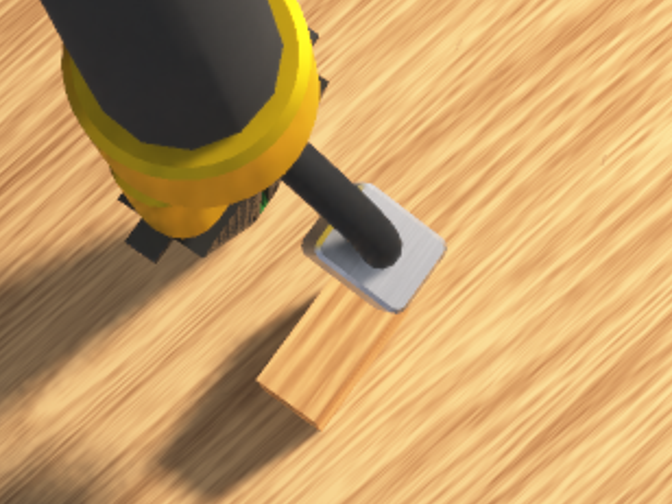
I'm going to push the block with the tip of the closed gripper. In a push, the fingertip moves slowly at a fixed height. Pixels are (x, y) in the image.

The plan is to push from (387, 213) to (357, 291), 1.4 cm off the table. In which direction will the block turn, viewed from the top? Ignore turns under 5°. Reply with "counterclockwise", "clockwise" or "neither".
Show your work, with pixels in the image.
In the image, it goes mostly down.
The center of mass is at (334, 345).
The push's line passes through the center of mass.
Pushing down, through the center of mass, slides it with almost no turn.
Answer: neither
